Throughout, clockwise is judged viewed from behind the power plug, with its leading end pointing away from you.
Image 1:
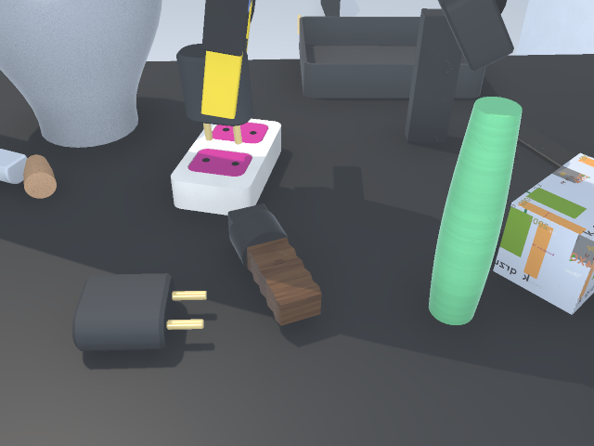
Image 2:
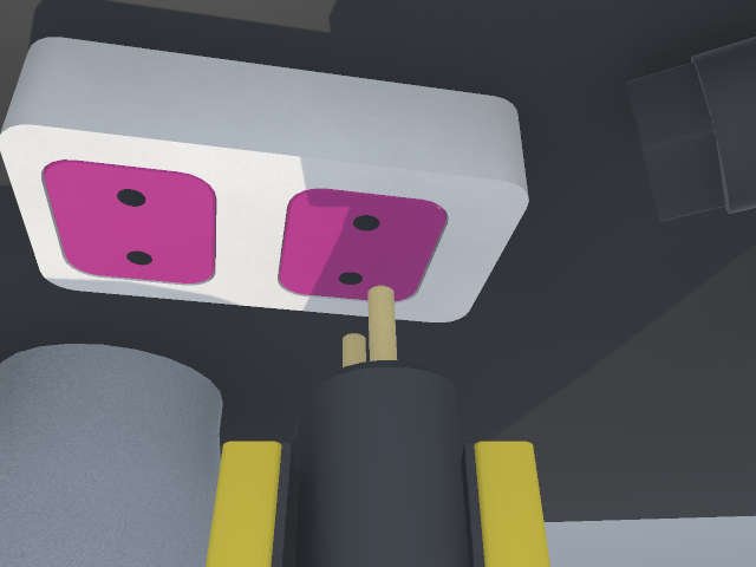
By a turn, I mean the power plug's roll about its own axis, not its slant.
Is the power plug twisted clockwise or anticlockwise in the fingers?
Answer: clockwise
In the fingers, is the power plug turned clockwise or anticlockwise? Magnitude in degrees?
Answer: clockwise, 15°
